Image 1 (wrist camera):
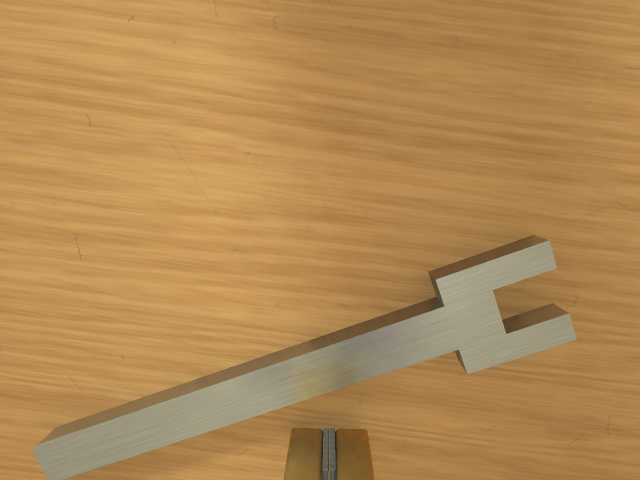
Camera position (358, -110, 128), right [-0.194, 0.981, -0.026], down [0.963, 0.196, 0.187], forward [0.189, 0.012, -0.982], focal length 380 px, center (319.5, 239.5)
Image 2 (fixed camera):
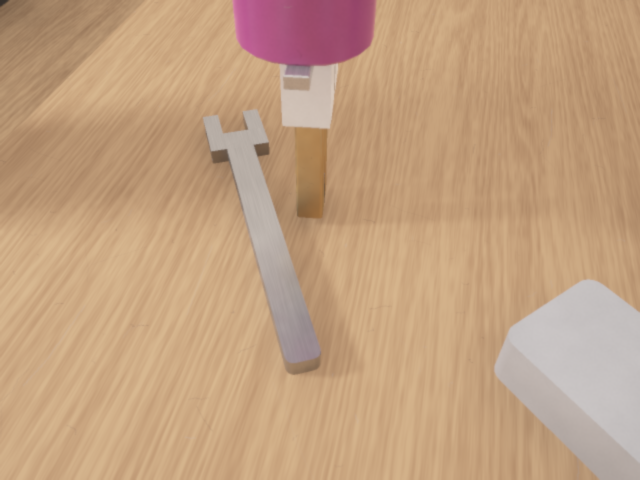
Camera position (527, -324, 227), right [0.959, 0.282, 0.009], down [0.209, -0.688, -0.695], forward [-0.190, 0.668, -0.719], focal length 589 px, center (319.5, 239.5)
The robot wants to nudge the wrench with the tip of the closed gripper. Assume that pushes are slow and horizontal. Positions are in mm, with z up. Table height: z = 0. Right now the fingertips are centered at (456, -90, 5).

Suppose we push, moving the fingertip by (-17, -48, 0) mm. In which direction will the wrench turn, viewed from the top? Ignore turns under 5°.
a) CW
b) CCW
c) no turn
a

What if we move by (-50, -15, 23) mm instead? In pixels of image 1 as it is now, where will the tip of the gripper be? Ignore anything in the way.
(311, 338)

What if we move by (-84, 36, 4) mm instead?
(494, 244)
